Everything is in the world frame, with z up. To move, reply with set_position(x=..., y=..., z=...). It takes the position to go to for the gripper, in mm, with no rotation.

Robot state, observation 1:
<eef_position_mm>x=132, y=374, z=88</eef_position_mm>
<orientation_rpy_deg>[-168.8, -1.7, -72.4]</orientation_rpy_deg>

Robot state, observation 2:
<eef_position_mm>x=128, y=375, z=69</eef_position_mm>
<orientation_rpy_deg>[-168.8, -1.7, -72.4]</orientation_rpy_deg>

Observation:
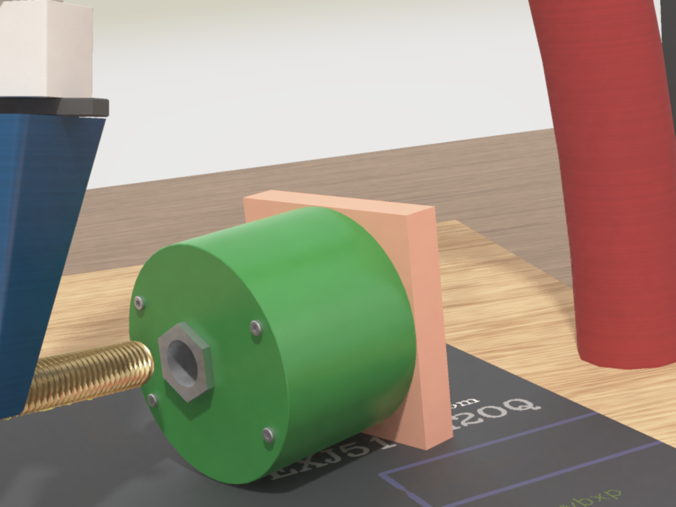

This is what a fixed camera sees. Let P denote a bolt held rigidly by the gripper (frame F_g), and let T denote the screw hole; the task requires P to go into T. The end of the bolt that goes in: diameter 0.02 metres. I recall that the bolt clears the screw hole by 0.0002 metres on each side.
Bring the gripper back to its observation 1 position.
set_position(x=132, y=374, z=88)
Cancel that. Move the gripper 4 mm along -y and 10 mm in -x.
set_position(x=118, y=371, z=69)
